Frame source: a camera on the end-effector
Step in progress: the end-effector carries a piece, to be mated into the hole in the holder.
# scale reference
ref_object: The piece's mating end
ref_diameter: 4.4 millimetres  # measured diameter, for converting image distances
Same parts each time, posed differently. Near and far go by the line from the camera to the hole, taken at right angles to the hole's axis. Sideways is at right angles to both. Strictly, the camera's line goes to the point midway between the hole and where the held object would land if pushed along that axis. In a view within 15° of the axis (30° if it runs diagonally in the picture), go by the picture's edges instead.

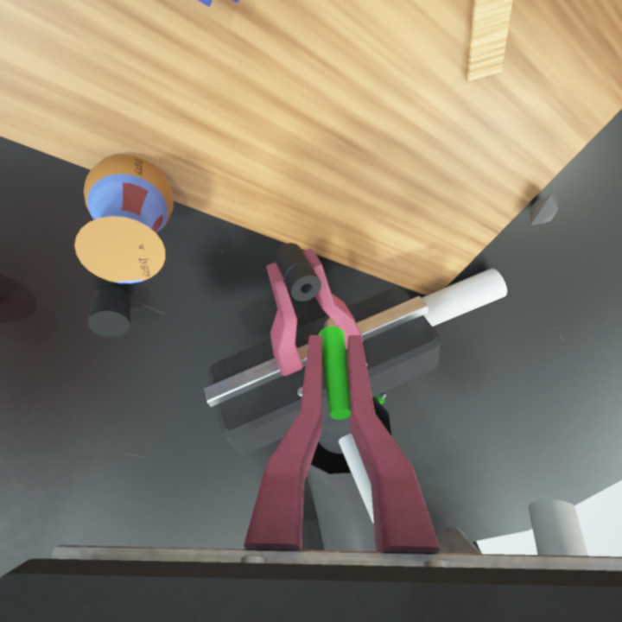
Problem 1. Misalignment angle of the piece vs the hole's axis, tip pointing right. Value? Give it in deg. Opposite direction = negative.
16.5
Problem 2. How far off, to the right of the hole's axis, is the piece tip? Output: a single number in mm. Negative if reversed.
2

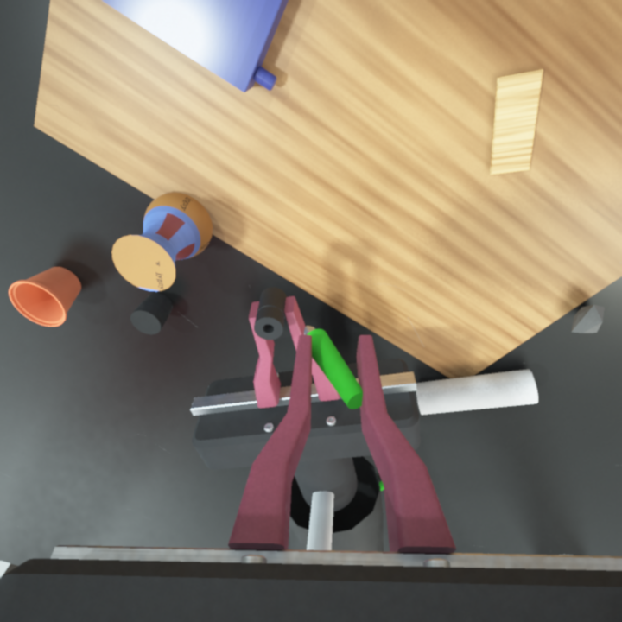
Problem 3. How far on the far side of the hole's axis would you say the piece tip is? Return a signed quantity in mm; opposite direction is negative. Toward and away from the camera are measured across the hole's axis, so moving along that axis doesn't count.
-21
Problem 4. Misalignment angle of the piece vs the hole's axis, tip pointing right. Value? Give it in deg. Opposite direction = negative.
-23.8
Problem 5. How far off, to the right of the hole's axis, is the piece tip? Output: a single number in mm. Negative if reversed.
15

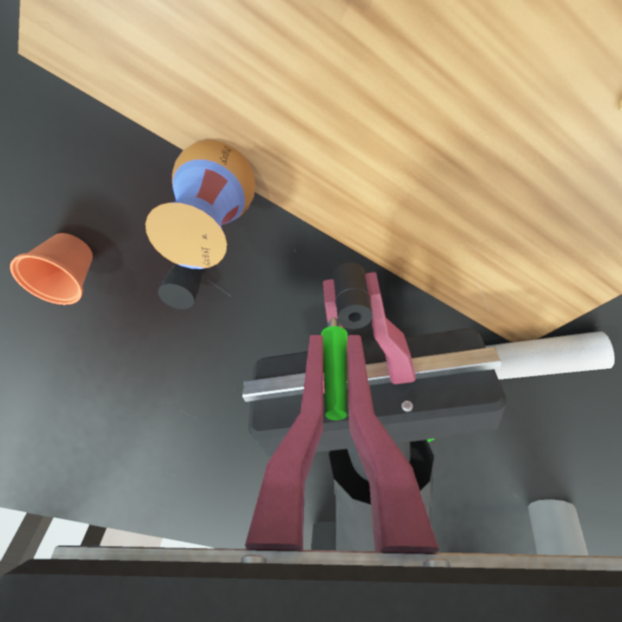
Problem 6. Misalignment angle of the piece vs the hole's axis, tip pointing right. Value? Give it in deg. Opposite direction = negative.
2.8
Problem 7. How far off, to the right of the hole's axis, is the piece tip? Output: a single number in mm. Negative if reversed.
-8

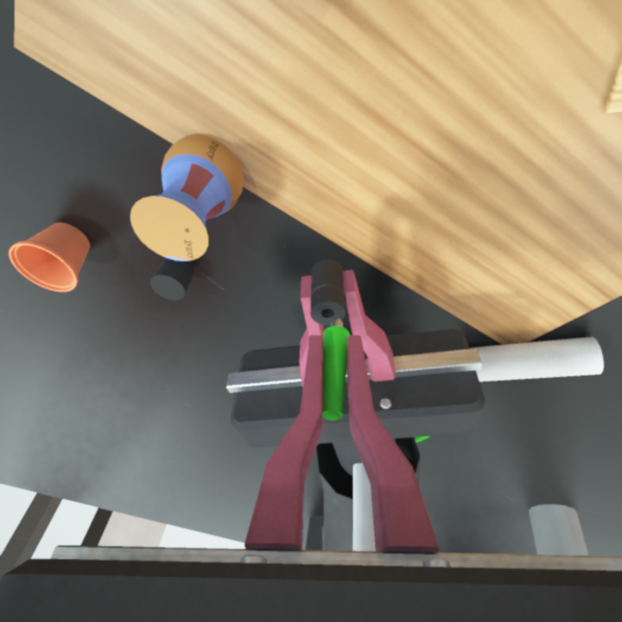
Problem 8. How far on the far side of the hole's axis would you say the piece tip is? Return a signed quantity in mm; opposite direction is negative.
0
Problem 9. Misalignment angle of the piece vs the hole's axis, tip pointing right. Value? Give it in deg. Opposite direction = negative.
3.5
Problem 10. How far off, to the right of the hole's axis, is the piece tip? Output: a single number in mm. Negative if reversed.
3

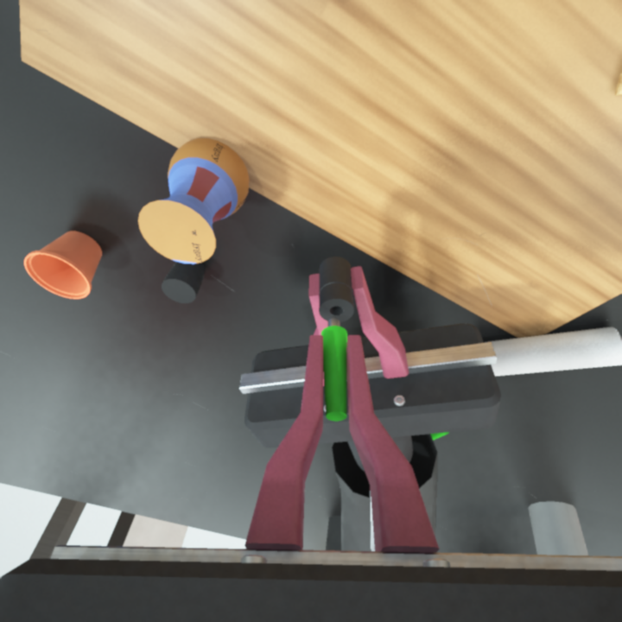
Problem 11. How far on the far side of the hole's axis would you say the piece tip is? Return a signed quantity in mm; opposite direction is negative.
1
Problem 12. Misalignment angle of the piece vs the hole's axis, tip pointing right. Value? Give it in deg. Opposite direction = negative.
-0.2
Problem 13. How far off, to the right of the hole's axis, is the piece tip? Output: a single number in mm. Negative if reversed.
-1

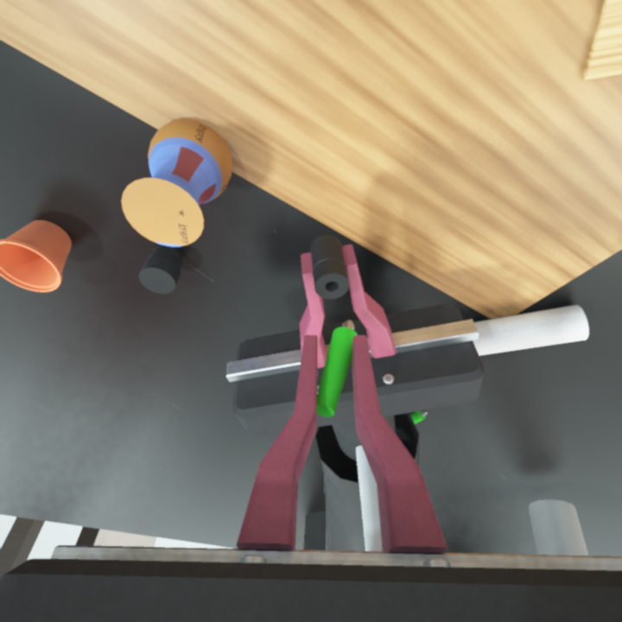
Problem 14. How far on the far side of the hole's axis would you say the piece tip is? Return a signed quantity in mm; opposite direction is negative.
8
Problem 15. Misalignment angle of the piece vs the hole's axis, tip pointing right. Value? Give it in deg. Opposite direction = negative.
18.4
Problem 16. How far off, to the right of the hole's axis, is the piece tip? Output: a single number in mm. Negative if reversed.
4

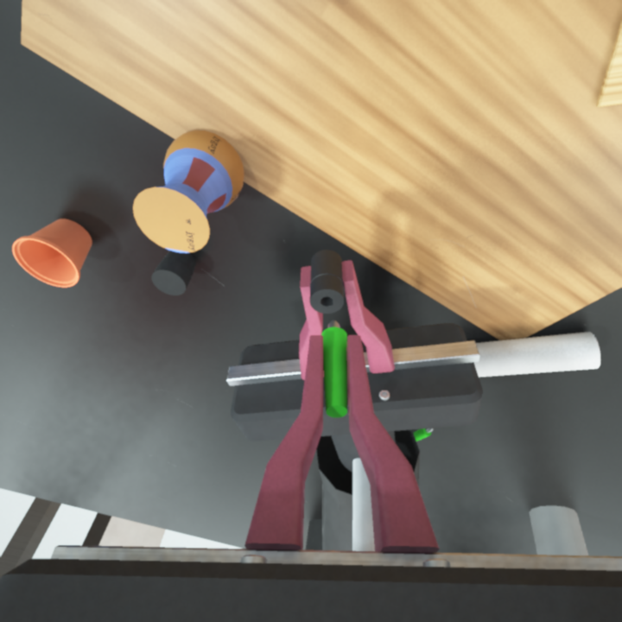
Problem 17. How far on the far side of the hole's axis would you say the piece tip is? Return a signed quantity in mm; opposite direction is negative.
3
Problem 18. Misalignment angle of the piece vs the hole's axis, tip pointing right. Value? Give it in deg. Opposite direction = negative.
-0.3
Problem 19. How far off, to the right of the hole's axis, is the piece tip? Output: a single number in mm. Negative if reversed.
2

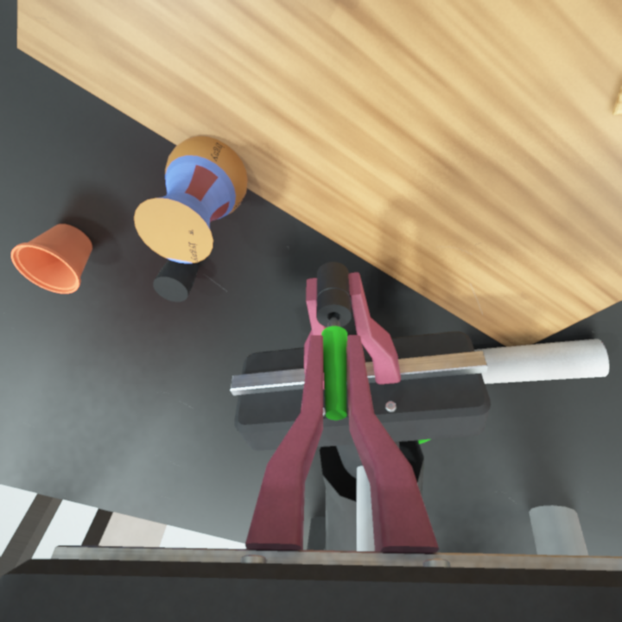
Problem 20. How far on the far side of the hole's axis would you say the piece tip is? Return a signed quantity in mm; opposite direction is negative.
0
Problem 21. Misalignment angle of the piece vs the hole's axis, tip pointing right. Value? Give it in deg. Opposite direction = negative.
0.0
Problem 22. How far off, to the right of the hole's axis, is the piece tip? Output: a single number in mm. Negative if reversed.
0
